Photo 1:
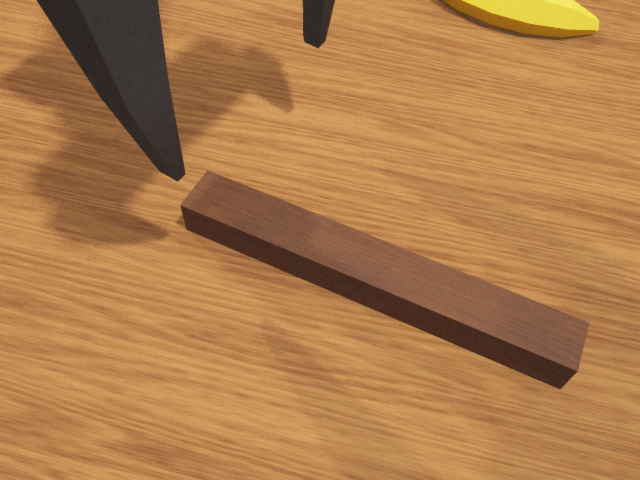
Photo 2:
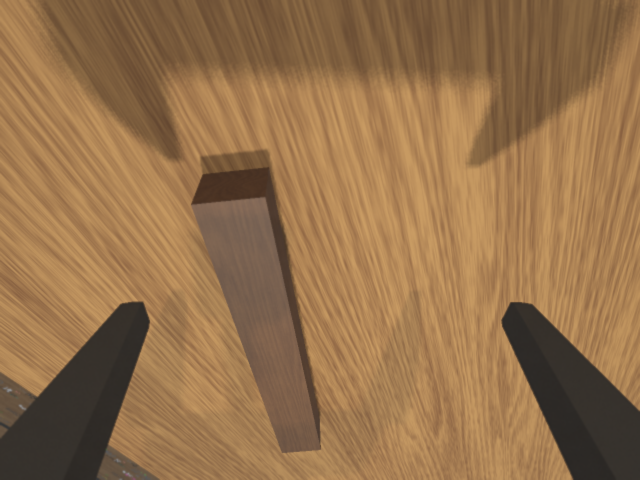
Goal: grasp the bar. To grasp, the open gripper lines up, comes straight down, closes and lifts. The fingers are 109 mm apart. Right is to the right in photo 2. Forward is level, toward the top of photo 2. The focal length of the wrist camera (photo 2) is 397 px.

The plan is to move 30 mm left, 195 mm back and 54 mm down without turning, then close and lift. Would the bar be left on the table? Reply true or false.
true
